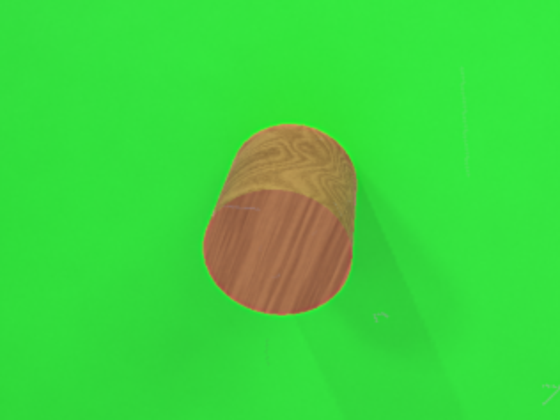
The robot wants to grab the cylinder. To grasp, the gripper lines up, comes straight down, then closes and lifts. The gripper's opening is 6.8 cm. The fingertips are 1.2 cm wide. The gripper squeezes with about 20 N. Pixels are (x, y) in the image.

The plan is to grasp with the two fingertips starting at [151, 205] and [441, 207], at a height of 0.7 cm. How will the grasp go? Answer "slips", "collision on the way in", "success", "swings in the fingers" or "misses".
success
